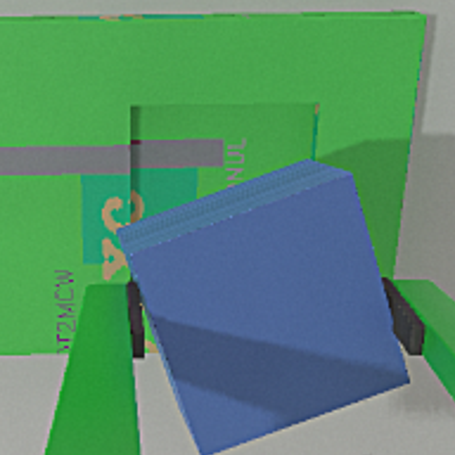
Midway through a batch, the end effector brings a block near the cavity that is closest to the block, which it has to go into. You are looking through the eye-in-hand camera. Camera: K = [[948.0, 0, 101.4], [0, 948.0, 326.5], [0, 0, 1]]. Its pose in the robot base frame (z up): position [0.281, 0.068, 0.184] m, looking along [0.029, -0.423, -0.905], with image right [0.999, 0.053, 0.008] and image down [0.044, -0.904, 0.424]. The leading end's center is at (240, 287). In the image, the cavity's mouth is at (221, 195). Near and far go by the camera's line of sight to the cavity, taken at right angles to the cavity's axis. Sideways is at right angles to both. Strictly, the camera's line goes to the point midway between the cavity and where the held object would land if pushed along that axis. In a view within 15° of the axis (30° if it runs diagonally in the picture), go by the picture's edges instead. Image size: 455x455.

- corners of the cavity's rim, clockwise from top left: (130, 105), (319, 102), (304, 278), (130, 280)
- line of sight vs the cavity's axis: 19 degrees
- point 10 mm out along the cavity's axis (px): (227, 211)
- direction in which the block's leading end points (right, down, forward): [-0.08, -0.26, 0.96]
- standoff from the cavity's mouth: 32.8 mm
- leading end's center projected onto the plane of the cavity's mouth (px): (217, 222)

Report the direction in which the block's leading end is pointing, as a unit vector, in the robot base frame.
[-0.06, -0.18, -0.98]

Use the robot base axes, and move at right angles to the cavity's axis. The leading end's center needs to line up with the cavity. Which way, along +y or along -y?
+y

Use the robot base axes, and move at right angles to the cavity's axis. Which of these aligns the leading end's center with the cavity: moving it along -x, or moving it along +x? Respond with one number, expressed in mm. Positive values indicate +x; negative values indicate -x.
0.1

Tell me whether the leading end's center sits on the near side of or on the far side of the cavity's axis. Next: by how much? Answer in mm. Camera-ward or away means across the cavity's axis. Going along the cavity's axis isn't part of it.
4.9 mm to the far side

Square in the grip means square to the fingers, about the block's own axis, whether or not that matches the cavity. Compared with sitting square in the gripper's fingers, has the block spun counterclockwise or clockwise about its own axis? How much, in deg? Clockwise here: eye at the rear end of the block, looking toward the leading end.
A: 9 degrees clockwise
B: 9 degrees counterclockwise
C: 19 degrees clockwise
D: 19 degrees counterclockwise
D

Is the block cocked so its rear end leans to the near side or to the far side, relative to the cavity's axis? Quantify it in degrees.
8 degrees to the near side

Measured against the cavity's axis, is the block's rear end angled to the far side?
no

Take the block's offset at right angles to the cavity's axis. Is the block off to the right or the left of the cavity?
It's off to the left.

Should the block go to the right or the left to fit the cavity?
It should go to the right.

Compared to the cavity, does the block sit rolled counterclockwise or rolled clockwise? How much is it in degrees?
19 degrees counterclockwise

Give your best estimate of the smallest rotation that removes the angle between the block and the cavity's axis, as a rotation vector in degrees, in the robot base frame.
[10, -3, 0]

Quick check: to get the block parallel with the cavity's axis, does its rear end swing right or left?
left

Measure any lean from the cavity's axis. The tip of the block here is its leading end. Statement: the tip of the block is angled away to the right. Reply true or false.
false
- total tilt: 11 degrees
